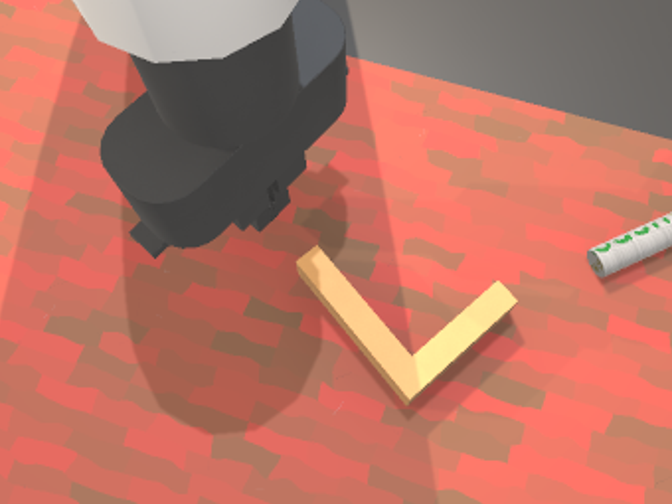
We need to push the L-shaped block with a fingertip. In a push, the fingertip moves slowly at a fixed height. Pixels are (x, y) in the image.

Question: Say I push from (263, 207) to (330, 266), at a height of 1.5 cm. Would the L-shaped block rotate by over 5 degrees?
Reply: No.
